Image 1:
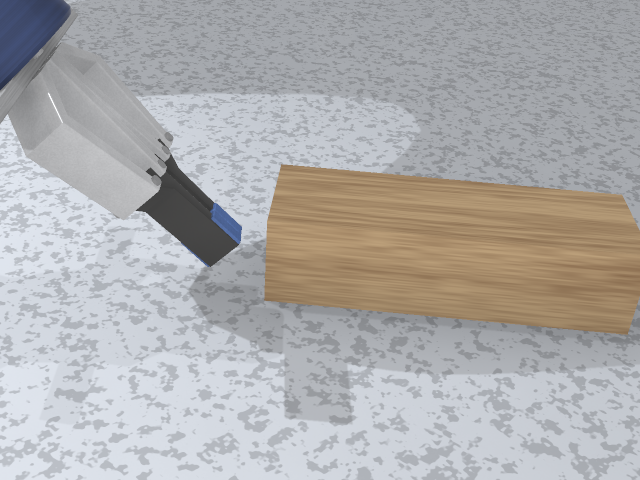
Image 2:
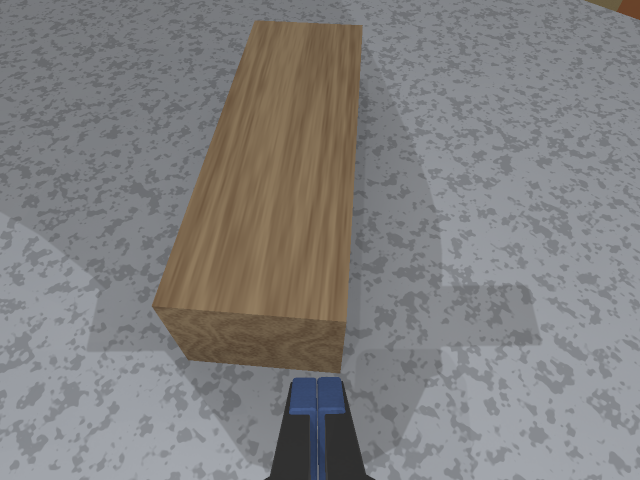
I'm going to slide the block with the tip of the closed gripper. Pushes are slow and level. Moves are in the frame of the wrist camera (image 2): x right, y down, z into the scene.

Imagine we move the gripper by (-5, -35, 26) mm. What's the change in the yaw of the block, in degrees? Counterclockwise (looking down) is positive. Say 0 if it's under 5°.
0

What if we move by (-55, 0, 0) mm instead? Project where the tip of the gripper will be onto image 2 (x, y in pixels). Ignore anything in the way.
(134, 409)

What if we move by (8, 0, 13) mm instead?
(339, 394)

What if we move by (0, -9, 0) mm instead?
(317, 378)

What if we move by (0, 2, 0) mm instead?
(317, 415)

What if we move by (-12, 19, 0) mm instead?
(277, 472)
